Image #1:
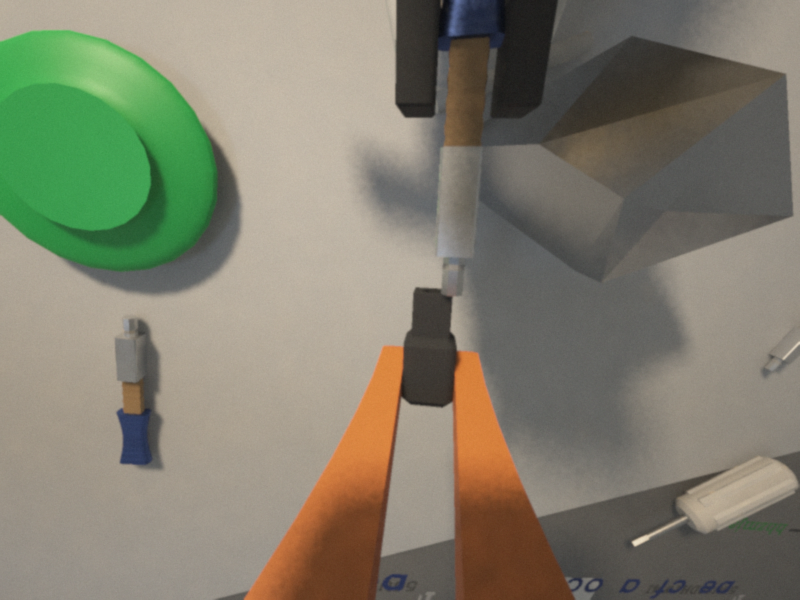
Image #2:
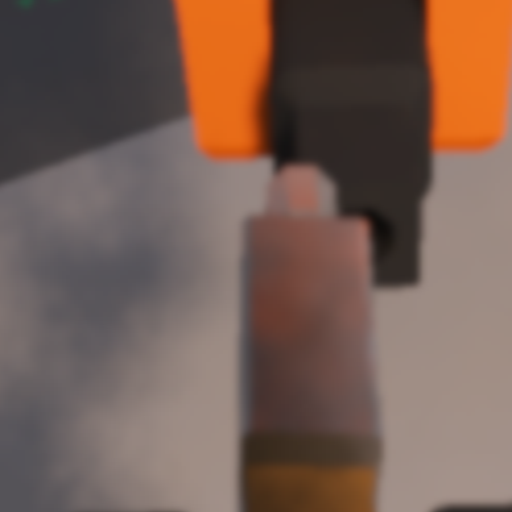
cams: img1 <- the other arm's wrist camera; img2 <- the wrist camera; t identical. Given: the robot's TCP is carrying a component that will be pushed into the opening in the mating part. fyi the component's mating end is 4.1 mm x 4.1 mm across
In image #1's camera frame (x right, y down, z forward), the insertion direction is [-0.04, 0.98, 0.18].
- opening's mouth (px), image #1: [433, 291]
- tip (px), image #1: [451, 294]
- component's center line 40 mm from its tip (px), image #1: [468, 60]
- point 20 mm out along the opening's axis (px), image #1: [438, 190]
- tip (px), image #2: [299, 194]
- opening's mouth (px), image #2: [359, 238]
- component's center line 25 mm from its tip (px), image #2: [308, 473]
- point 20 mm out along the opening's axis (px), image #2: [375, 464]
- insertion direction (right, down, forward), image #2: [-0.02, -0.77, 0.63]
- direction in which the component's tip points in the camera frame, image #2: [-0.02, -0.74, 0.67]
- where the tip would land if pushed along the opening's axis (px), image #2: [299, 192]
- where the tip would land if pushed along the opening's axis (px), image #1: [451, 295]
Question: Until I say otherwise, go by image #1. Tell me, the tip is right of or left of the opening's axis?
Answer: right
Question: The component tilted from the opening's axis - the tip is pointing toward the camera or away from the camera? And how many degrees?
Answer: away, 2.5 degrees
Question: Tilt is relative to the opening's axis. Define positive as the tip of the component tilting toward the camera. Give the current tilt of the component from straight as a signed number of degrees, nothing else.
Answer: -2.5
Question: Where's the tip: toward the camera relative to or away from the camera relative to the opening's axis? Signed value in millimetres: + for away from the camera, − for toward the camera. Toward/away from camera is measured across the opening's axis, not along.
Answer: -3.4
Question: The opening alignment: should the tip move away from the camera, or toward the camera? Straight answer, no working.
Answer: away
